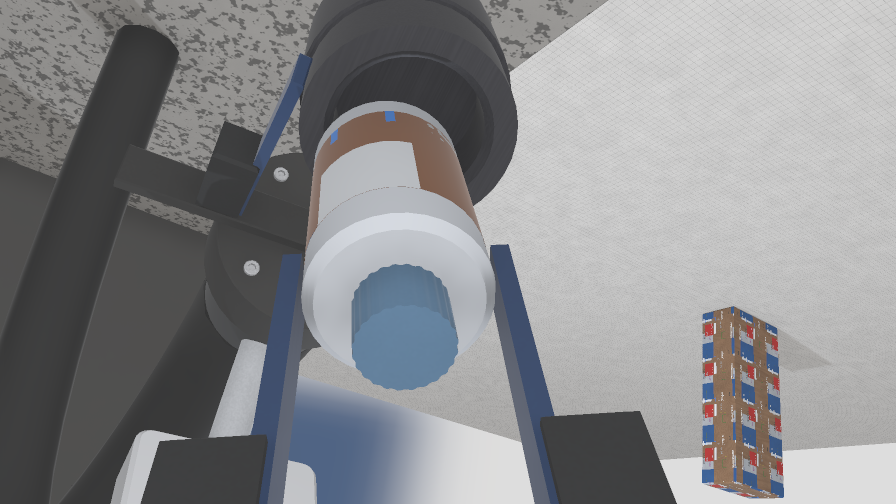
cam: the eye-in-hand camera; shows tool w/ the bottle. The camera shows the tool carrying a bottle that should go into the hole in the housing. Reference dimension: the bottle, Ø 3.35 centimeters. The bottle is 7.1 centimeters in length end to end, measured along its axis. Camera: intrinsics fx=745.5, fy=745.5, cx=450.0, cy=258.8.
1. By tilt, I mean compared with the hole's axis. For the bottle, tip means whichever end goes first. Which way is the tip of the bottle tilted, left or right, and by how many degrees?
Left, 2 degrees
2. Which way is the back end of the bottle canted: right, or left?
It's canted right.
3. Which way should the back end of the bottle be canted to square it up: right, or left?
It should be canted left.
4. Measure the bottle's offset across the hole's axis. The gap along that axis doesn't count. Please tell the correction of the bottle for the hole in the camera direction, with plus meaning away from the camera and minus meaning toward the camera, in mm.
-7 mm
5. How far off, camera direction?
7 mm too far from the camera.
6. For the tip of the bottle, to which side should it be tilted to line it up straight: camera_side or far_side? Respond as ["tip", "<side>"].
["tip", "camera_side"]
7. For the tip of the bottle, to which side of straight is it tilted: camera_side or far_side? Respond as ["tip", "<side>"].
["tip", "far_side"]
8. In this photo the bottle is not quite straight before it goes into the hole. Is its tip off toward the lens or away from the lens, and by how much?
Away from the lens, 4°
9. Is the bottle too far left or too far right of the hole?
left
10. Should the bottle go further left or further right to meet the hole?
right
